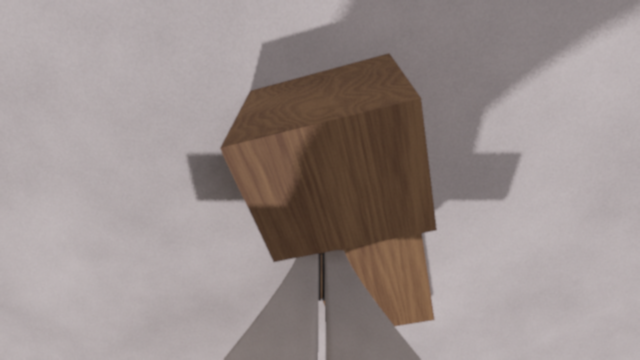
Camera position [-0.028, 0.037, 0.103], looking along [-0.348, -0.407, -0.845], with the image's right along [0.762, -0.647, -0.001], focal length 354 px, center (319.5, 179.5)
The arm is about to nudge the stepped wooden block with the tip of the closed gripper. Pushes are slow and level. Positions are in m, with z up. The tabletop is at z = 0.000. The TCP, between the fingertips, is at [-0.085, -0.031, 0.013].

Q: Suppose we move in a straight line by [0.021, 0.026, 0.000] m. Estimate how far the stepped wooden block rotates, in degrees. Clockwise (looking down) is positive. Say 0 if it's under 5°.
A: 15

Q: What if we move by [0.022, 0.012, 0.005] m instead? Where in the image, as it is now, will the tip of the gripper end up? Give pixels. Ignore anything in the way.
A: [352, 211]

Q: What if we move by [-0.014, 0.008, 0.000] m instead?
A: [277, 260]
